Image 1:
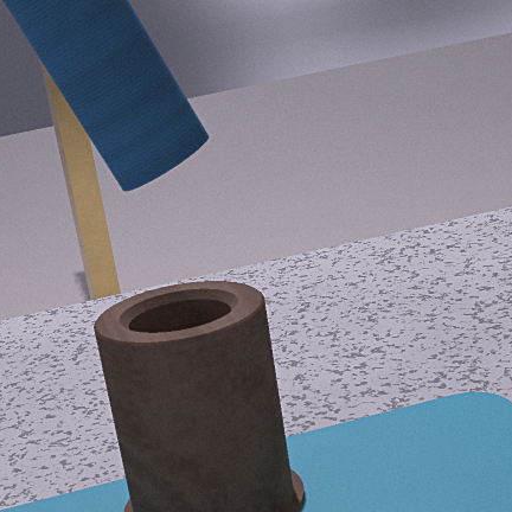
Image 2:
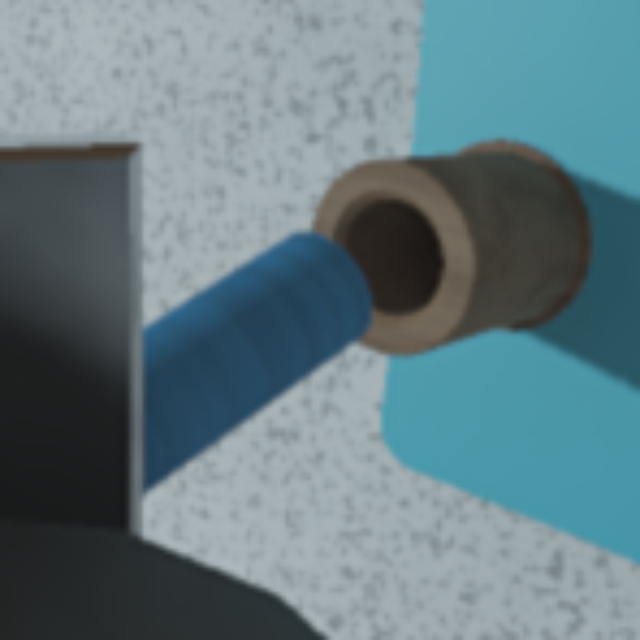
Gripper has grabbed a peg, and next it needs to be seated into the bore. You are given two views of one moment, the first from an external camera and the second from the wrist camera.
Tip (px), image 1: [165, 163]
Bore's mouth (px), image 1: [178, 309]
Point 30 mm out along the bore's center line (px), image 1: [148, 143]
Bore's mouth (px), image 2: [387, 258]
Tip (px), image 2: [324, 287]
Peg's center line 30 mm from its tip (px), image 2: [158, 399]
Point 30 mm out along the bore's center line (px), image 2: [268, 284]
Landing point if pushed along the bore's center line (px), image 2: [430, 263]
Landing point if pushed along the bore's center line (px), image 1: [193, 321]

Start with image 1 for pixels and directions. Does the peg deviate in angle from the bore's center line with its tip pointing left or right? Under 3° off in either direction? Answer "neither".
Right

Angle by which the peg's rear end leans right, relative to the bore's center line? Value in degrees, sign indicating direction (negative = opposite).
-21.6

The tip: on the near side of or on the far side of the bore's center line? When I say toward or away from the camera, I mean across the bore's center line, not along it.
Near side

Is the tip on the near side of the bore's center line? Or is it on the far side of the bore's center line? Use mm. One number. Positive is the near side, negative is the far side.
+7.4

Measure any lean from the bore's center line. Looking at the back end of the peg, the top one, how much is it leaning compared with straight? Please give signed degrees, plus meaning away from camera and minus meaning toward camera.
+2.6°

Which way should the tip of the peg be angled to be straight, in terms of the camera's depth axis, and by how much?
Away from the camera, 2.6°

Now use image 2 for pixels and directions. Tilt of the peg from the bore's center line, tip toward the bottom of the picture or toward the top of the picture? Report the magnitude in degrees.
Up, 16.7°
